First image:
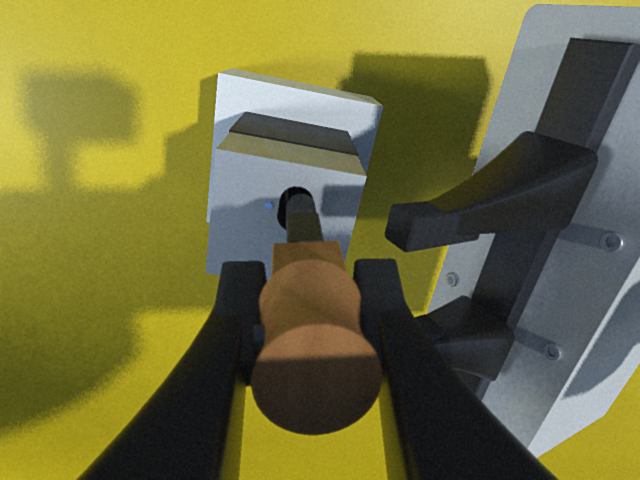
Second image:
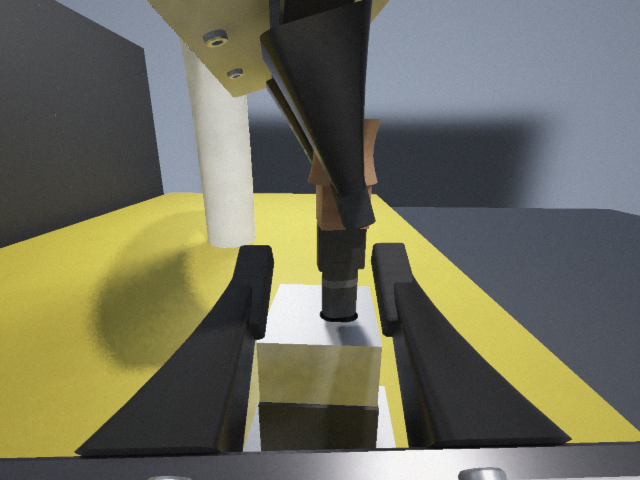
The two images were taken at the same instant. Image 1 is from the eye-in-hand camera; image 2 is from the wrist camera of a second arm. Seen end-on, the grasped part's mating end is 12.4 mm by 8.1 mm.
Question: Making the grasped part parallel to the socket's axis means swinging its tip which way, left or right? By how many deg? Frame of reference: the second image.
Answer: 0 degrees
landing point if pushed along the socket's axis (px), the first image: [301, 210]
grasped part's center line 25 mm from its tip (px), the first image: [305, 256]

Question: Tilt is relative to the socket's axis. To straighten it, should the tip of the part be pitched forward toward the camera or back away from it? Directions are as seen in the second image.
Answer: The tip should be pitched forward toward the camera.
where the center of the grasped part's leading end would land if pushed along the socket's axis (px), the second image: [338, 317]

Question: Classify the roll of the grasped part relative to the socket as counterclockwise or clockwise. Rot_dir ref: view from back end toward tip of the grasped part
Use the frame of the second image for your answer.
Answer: counterclockwise

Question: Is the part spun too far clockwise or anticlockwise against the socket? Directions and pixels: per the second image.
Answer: anticlockwise
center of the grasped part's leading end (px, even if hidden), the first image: [301, 213]

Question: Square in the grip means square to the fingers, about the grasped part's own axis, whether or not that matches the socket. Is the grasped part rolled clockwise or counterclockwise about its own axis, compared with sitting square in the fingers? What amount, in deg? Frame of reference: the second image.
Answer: 0 degrees
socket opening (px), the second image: [338, 314]
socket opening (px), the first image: [295, 209]

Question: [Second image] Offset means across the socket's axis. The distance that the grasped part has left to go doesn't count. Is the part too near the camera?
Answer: Yes

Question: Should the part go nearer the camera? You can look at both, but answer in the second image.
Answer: No
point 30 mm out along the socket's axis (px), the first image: [292, 259]
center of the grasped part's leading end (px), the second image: [338, 311]
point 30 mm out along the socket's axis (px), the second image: [340, 235]
